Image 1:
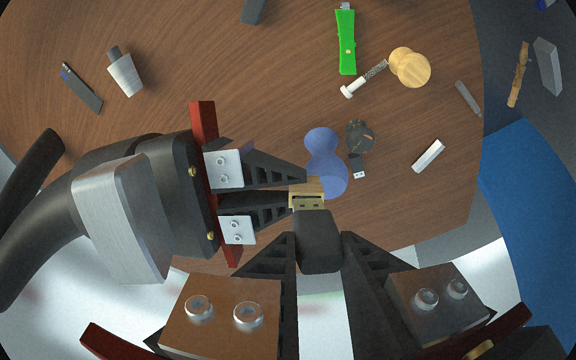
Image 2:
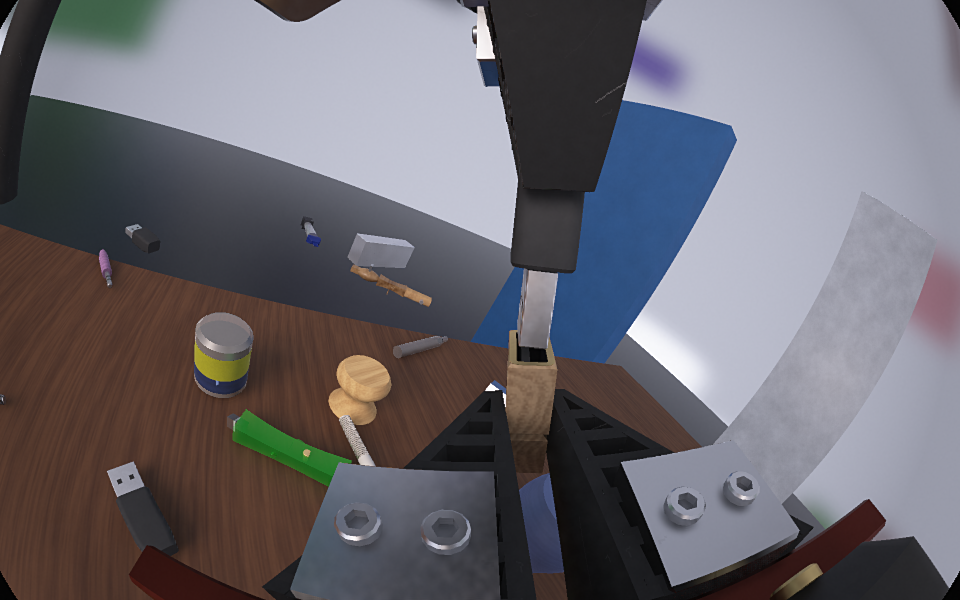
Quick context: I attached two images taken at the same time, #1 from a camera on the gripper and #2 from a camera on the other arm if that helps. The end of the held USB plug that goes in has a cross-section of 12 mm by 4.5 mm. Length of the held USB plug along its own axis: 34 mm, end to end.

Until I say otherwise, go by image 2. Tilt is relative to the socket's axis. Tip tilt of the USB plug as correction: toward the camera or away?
As correction, the tip should be tilted 4° away from the camera.
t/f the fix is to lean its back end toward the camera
true
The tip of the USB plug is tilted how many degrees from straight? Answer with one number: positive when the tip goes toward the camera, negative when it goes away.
+4°
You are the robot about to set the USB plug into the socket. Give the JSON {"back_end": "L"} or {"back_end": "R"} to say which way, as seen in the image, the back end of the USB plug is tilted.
{"back_end": "R"}
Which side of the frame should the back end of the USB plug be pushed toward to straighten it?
Left
